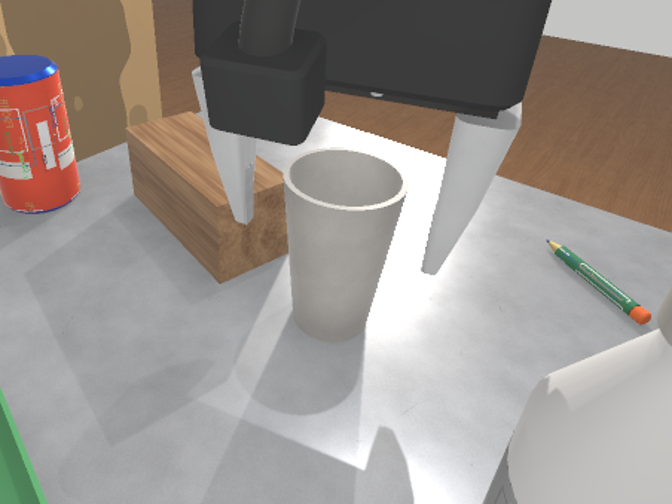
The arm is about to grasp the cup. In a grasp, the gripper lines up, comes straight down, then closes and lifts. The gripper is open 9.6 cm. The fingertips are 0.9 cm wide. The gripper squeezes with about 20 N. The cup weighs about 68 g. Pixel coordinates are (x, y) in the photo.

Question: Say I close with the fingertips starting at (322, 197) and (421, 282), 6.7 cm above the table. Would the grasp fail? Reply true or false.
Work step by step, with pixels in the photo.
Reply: Way in: clear.
The fingers overlap it by 4.1 cm from their tips.
Width at the pads: 6.6 cm
Once gripped, the pads press on it about 10° from head-on.
Weight: about 68 g
Center of mass: (336, 252), 1.4 cm horizontally from the middle of where it's gripped
The pads can hold that.
Answer: false
